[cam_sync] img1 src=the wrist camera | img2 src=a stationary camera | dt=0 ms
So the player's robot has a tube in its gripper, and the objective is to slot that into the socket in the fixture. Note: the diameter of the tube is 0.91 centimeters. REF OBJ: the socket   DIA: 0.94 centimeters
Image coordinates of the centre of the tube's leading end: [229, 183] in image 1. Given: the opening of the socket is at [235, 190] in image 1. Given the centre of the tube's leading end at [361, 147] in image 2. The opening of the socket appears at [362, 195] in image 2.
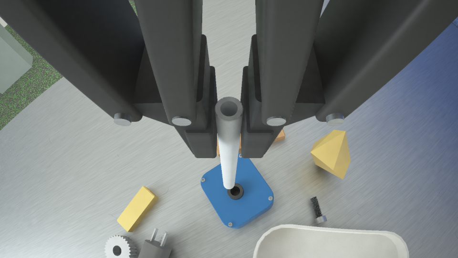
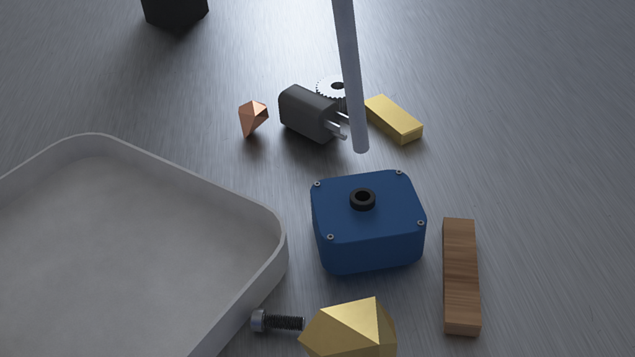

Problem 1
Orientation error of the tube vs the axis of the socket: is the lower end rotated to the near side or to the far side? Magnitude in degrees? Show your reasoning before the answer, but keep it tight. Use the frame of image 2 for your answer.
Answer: Lower end at [361, 147]
50 mm back along its center line: [352, 76]
If it were straight, that would be at [362, 67]
The difference has a component of 7.7 px to the near side
At about 1.08 px/mm, that's 7.7 / 1.08 = 7.1 mm
Its back end leans asin(7.1 / 50) = 8° that way, so its lower end points to the far side
Answer: far side, 8°
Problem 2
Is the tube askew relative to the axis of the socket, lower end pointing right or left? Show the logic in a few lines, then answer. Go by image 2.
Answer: Lower end at [361, 147]
50 mm back along its center line: [352, 76]
If it were straight, that would be at [362, 67]
The difference has a component of 10.0 px left
At about 2.07 px/mm, that's 10.0 / 2.07 = 4.8 mm
Its back end leans asin(4.8 / 50) = 6° that way, so its lower end points right
Answer: right
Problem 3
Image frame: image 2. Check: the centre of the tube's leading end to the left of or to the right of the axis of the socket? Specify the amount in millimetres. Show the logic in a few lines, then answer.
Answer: Lower end at [361, 147], socket at [362, 195]
Gap along the axis ≈ 36.4 mm
Pushed straight in, it lands at [360, 195]
Its miss has a component of 1.9 px left
Scale that way ≈ 1.69 px/mm
Offset = 1.9 / 1.69 = 1.1 mm
Answer: left, 1.1 mm
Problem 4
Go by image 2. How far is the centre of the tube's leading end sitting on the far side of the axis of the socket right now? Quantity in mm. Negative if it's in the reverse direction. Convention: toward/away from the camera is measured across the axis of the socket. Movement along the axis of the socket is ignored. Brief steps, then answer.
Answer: Image 2: lower end at [361, 147], socket at [362, 195]
Image 1: lower end at [229, 183], socket at [235, 190]
Let g be the gap along the axis, d the offset away from image 2's camera, and s the offset to the right in image 2
s ≈ -1.1 mm
In image 2 it looks 26.4 mm out along the axis: 0.72 g + 0.69 d = 26.4
In image 1 it looks -0.5 mm across the axis (right is positive): -0.95 d + 0.3 s = -0.5
Solving: g = 36.5 mm, d = 0.2 mm
Answer: 0.2
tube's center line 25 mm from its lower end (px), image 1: [229, 177]
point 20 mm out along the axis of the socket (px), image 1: [231, 186]
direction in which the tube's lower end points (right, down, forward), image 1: [0.00, 0.38, 0.92]
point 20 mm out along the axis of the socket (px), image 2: [362, 170]
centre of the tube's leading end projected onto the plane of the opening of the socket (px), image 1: [235, 192]
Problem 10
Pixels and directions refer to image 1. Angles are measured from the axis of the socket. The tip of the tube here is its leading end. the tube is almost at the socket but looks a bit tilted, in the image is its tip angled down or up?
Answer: its tip is angled up.
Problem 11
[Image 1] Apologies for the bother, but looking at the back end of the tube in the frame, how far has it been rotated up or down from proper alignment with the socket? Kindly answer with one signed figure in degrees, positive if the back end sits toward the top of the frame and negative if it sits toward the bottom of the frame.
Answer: -3°
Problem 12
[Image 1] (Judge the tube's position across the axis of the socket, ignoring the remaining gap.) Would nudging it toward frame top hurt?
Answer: No
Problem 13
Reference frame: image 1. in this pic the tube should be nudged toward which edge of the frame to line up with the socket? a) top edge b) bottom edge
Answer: a
